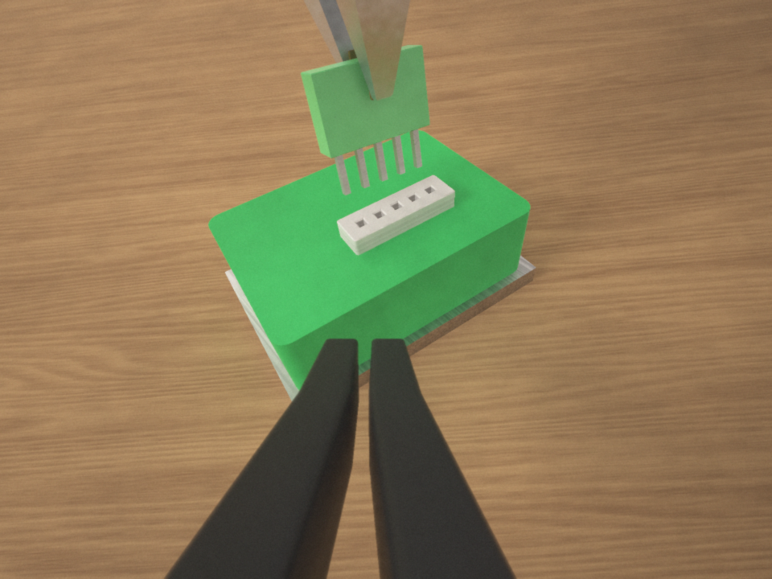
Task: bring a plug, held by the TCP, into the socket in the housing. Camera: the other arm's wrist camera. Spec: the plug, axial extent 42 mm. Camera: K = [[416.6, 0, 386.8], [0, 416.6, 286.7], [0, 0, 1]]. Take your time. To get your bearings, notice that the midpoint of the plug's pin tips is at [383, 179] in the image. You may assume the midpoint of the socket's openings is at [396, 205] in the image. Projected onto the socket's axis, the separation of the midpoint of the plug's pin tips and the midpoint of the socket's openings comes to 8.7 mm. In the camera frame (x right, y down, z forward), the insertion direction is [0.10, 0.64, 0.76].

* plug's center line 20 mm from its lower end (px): [374, 126]
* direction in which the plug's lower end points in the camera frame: [0.16, 0.80, 0.58]
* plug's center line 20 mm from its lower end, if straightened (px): [377, 131]
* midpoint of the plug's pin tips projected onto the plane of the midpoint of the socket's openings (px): [385, 197]

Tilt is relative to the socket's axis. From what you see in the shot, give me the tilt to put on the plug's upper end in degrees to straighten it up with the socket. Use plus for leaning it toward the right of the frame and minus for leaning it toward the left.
3°

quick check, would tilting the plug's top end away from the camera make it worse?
yes

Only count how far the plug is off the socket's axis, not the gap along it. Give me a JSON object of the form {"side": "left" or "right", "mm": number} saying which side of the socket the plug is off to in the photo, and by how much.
{"side": "left", "mm": 3.9}

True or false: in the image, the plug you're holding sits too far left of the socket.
True

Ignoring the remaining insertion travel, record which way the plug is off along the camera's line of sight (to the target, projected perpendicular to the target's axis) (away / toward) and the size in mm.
Away, 5.4 mm
